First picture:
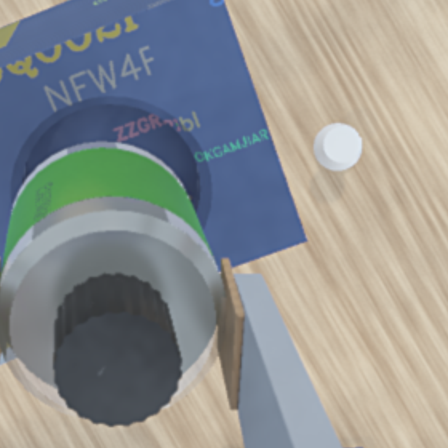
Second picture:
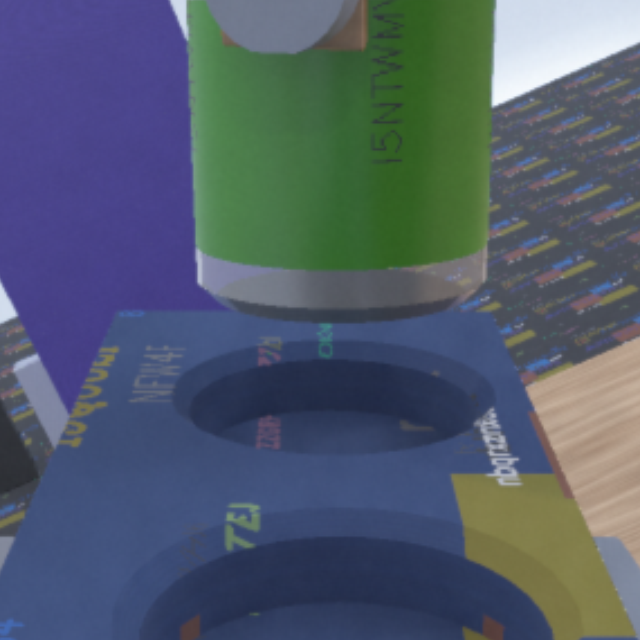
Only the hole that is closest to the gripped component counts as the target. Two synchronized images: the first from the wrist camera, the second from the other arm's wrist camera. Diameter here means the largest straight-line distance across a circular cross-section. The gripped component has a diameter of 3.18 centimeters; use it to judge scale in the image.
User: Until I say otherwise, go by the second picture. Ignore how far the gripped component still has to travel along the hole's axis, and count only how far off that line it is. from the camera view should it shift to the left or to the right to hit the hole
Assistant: to the left
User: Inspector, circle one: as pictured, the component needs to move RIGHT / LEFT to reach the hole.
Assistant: Left
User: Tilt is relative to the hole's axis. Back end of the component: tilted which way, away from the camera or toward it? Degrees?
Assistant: Away from the camera, 3°
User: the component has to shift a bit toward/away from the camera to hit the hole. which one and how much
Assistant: away, 2 mm
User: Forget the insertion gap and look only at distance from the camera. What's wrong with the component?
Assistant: Too close to the camera.
